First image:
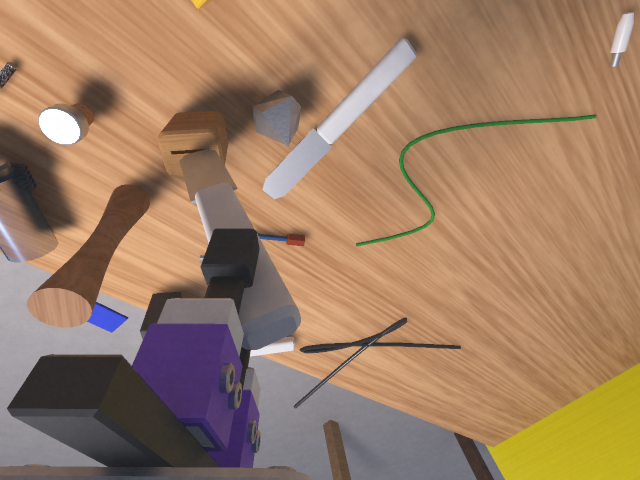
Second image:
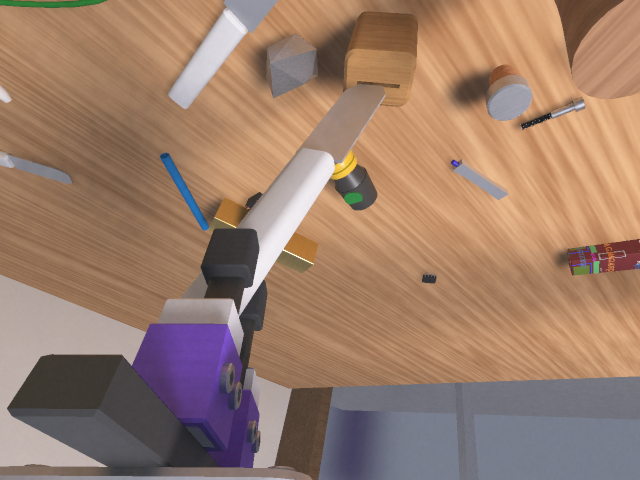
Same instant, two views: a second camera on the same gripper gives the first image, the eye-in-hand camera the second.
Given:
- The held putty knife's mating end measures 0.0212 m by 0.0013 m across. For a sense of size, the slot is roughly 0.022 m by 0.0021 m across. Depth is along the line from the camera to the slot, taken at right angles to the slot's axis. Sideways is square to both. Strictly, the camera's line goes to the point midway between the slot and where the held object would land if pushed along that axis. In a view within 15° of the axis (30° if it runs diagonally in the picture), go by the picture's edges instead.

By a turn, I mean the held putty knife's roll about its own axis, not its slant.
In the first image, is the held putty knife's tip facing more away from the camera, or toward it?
away

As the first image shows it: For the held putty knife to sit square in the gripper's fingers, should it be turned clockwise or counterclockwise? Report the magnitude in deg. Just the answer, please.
4.5° clockwise

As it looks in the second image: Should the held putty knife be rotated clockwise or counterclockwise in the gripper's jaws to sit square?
clockwise
